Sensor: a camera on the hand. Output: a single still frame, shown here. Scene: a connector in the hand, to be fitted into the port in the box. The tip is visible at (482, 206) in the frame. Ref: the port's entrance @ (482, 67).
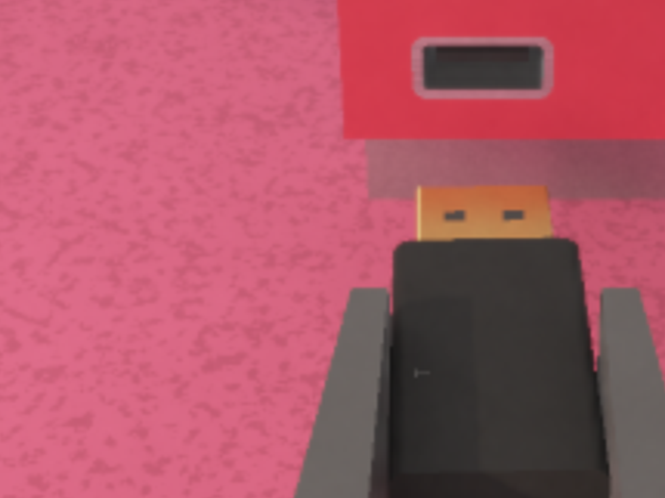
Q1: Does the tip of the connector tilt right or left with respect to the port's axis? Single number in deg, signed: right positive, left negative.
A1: -1.9

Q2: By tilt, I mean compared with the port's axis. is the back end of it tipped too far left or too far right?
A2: right

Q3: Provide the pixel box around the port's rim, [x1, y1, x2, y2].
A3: [421, 45, 544, 89]

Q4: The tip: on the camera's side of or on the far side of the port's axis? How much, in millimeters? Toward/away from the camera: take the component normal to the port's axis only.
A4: 0 mm

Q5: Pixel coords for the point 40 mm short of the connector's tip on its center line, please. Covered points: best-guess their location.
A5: (497, 469)

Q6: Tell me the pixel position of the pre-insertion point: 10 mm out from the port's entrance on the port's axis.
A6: (482, 114)

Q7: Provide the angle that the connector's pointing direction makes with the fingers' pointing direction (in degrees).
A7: 2.7°

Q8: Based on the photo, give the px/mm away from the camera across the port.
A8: 8.6

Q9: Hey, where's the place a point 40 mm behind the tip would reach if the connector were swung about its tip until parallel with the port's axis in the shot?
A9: (479, 484)

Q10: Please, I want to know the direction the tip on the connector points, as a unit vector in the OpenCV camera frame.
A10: [-0.03, -0.54, 0.84]

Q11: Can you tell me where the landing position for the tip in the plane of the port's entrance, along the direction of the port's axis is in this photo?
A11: (483, 66)

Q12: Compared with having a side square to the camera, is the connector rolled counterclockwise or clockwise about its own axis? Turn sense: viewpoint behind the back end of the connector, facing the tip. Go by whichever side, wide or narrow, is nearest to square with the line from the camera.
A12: Clockwise

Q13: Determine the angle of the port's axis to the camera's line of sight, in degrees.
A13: 27.3°

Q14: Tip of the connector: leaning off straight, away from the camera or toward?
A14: Away

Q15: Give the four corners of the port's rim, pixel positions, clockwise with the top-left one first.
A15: (421, 45), (544, 45), (543, 89), (422, 89)
